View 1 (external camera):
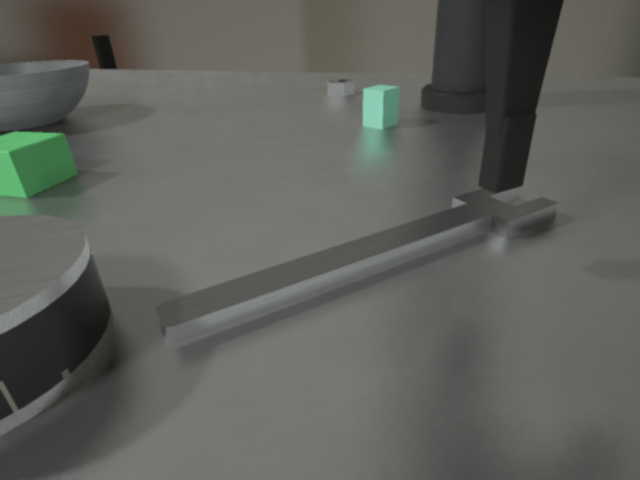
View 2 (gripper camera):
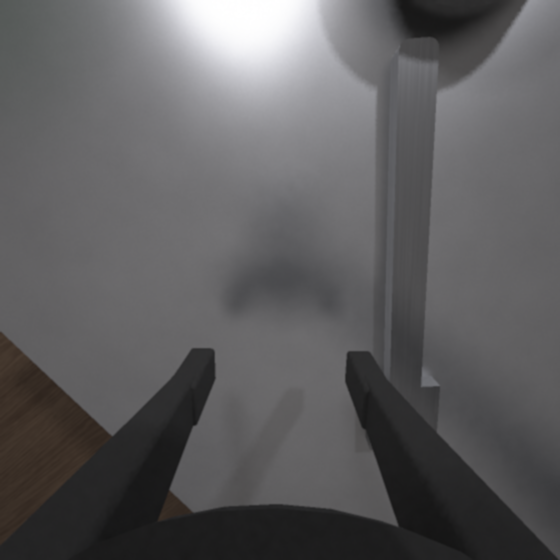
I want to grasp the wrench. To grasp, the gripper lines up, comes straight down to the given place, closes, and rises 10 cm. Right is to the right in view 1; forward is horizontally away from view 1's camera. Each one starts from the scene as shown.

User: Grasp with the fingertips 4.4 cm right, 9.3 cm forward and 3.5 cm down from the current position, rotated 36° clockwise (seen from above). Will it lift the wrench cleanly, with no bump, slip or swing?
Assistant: No.

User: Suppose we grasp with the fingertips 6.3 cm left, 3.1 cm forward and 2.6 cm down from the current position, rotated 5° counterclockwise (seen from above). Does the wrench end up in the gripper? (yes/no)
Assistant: no

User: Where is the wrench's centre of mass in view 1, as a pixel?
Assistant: [398, 244]

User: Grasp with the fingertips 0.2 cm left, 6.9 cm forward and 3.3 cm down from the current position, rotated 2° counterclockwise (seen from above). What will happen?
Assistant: It's held firmly, and lifts cleanly.

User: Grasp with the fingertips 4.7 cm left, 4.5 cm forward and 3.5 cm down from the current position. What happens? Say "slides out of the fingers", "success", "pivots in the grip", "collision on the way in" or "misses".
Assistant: success

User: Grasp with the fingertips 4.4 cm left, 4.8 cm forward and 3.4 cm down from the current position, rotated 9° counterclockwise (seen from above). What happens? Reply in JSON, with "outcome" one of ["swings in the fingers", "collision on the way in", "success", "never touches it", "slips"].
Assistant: {"outcome": "success"}
